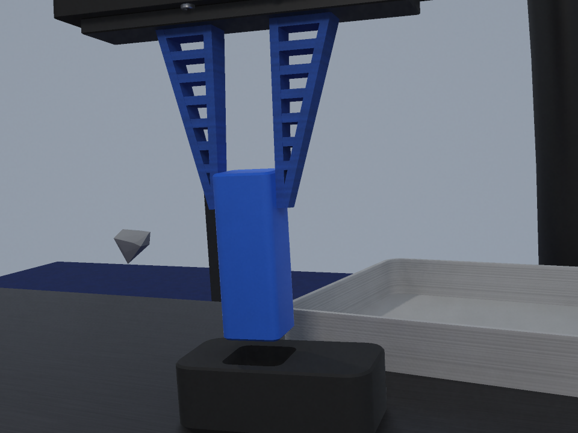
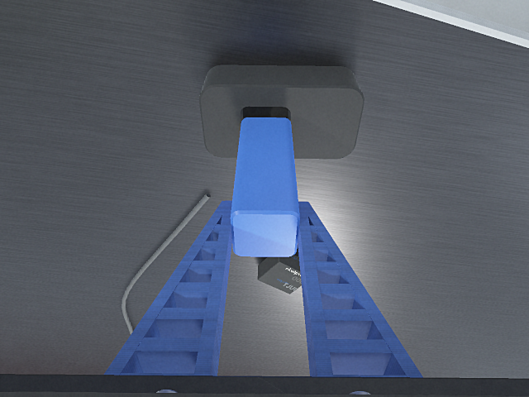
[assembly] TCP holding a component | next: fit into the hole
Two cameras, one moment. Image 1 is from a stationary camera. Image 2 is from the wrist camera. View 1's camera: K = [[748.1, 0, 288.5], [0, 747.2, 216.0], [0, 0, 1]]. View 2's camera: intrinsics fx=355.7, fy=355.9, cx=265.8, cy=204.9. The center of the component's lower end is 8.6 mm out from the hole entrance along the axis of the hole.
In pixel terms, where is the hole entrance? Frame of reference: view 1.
[260, 355]
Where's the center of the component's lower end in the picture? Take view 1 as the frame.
[259, 333]
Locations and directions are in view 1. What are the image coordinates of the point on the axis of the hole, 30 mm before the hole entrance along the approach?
[255, 277]
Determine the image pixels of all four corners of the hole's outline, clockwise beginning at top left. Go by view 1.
[218, 363], [242, 344], [299, 347], [279, 366]
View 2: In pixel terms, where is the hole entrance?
[265, 129]
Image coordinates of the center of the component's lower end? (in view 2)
[265, 138]
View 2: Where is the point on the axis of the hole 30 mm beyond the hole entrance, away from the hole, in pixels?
[264, 166]
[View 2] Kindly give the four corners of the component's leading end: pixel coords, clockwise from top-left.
[242, 118], [289, 118], [287, 157], [244, 156]
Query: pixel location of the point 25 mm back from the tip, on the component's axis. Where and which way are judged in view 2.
[265, 171]
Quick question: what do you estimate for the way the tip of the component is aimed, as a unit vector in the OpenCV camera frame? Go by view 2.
[0.00, -0.67, 0.74]
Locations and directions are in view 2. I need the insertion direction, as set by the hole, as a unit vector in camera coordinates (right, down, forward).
[0.00, -0.67, 0.74]
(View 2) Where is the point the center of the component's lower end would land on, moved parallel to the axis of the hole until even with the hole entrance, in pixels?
[266, 129]
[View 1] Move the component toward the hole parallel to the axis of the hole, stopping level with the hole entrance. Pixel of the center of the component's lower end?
[261, 355]
